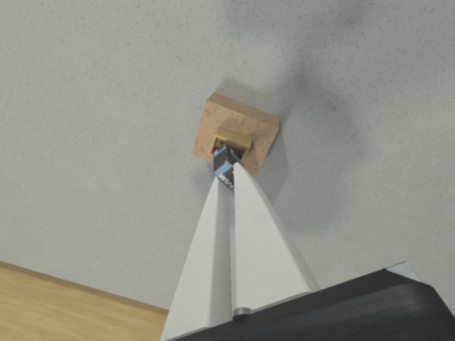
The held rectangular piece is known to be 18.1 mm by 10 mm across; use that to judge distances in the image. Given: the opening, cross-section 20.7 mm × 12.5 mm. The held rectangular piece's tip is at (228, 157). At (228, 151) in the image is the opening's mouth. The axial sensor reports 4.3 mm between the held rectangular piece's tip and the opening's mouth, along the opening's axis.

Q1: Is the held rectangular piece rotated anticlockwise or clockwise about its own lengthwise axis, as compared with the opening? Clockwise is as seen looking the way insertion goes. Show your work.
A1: Across its tip, its midline runs from (223, 160) to (233, 153)
Matched to the opening, that would run from (226, 162) to (230, 151)
So it's rolled about 30° clockwise
So: clockwise

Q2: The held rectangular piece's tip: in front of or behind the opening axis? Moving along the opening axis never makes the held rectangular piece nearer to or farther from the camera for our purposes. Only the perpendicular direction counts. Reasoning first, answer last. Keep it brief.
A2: Tip at (228, 157), opening at (228, 151)
Gap along the axis ≈ 4.3 mm
Pushed straight in, it lands at (229, 154)
Its miss has a component of 1.6 px away from the viewer
Scale that way ≈ 1.33 px/mm
Offset = 1.6 / 1.33 = 1.2 mm
So: behind

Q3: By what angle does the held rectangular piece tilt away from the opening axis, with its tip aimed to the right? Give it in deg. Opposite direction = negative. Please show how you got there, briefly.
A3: Tip at (228, 157)
30 mm back along its center line: (231, 179)
If it were straight, that would be at (218, 182)
The difference has a component of 10.9 px to the right
At about 1.87 px/mm, that's 10.9 / 1.87 = 5.8 mm
Its back end leans asin(5.8 / 30) = 11° that way, so its tip points to the left
So: -11

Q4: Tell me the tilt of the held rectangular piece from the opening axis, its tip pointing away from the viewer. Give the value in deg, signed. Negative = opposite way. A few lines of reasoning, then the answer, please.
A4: Tip at (228, 157)
30 mm back along its center line: (231, 179)
If it were straight, that would be at (218, 182)
The difference has a component of 7.4 px toward the viewer
At about 1.52 px/mm, that's 7.4 / 1.52 = 4.9 mm
Its back end leans asin(4.9 / 30) = 9° that way, so its tip points away from the viewer
So: 9

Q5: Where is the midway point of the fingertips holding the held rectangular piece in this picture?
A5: (230, 173)

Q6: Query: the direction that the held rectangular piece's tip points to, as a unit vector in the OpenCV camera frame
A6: [-0.06, -0.44, 0.90]

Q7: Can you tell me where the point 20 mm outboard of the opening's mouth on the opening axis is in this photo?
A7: (222, 166)
